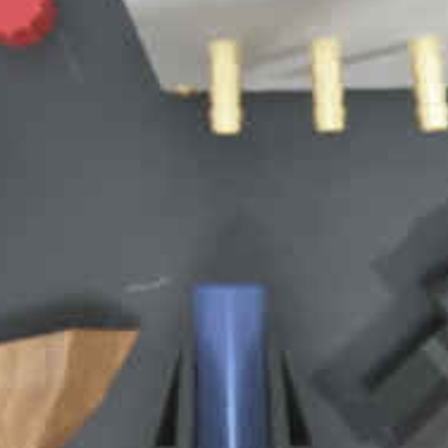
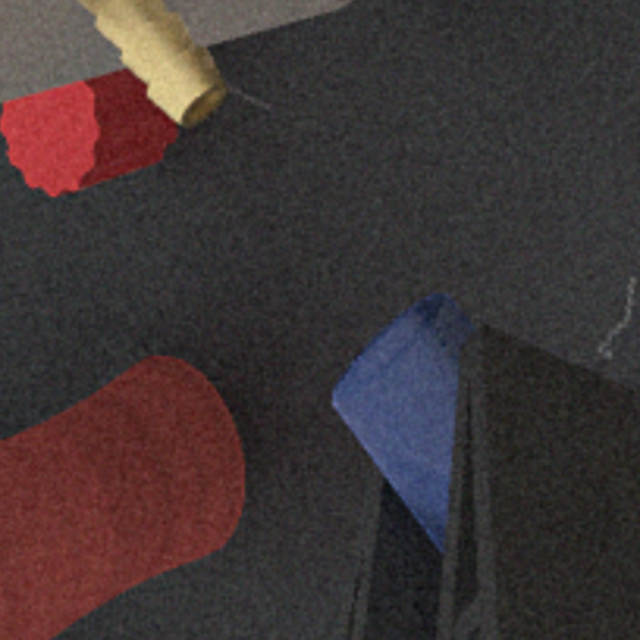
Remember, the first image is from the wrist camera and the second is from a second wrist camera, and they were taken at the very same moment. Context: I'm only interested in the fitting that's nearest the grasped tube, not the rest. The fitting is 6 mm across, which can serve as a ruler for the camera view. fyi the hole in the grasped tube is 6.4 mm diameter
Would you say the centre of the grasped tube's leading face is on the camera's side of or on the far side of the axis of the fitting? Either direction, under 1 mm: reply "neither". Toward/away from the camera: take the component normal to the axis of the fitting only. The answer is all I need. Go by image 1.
neither
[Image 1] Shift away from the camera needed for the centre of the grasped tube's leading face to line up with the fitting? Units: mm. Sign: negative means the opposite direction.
0
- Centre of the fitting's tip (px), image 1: (226, 132)
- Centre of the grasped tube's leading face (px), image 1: (229, 284)
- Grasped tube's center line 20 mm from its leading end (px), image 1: (232, 425)
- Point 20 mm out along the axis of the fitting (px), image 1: (228, 254)
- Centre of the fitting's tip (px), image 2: (203, 106)
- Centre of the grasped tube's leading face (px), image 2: (389, 346)
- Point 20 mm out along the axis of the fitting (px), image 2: (352, 298)
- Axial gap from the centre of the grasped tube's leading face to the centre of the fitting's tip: 25 mm
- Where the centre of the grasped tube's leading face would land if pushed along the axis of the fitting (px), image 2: (203, 106)
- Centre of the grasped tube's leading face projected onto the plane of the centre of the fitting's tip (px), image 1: (226, 132)
